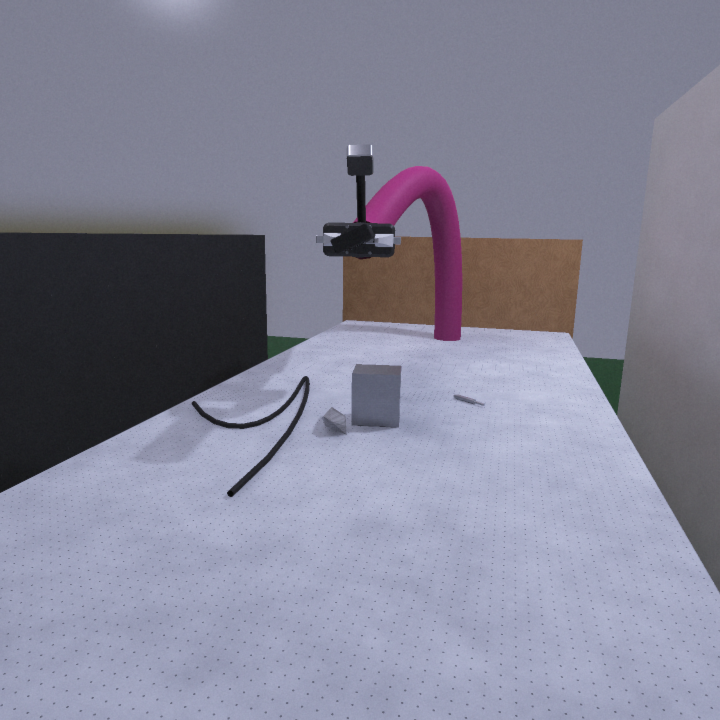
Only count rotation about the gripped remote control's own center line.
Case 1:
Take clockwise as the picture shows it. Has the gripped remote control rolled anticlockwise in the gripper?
yes
